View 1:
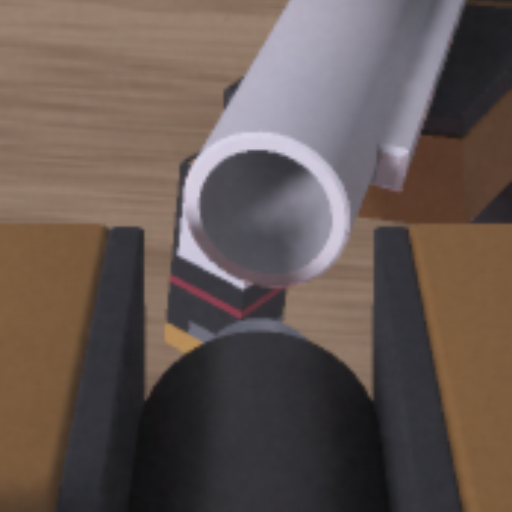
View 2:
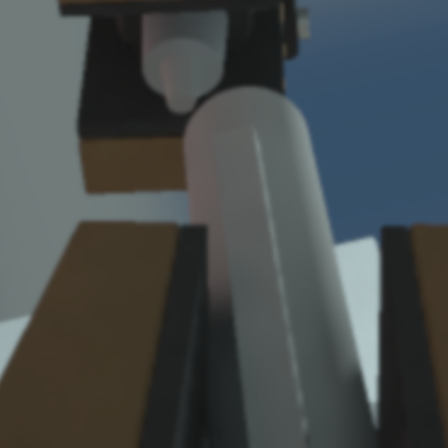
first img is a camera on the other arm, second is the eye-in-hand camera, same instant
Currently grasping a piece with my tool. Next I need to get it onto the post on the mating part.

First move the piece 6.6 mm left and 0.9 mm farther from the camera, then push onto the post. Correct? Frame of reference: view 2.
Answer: No. Tilt the piece's tail end 4 deg left and 14 deg farther from the camera, pivoting on its leading end. Then make that move, and push it straight on.
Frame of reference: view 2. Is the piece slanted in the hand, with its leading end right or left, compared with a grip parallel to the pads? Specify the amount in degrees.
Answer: left, 7 deg
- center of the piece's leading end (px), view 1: (265, 212)
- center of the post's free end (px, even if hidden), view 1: (258, 340)
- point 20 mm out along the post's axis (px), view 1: (258, 222)
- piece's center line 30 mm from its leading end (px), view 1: (343, 48)
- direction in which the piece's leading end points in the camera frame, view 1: [-0.23, 0.27, -0.94]
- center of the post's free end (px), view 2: (181, 102)
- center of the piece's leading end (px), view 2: (246, 140)
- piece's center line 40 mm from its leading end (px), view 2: (289, 419)
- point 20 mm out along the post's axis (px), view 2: (174, 253)
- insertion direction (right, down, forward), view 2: [-0.03, -0.56, 0.83]
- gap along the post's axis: 6.3 mm
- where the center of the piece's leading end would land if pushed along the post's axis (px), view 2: (245, 96)
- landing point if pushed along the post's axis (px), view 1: (265, 249)
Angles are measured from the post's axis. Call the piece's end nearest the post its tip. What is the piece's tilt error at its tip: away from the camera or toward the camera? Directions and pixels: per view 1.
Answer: The tip is off by 5° away from the camera.
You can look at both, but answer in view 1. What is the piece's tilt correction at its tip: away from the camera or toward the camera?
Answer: The tip needs 5° toward the camera.
